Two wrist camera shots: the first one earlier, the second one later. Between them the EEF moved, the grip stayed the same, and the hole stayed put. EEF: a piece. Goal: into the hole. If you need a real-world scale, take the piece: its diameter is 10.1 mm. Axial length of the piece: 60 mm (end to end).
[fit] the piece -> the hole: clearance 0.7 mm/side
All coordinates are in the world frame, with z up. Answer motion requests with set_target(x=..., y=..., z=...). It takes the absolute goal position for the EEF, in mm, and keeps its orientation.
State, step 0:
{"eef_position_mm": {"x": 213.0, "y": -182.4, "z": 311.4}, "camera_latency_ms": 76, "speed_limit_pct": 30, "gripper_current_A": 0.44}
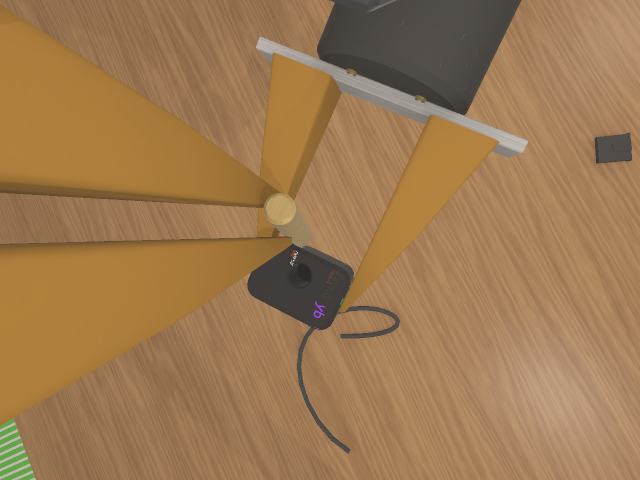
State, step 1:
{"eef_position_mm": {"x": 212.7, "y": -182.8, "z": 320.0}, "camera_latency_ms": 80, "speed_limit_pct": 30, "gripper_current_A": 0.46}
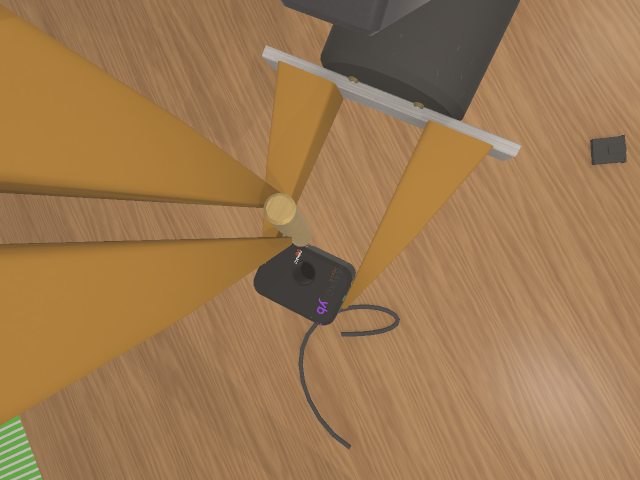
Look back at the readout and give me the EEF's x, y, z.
{"x": 212.7, "y": -182.8, "z": 320.0}
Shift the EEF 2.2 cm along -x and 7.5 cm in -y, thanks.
set_target(x=190.7, y=-257.8, z=320.0)
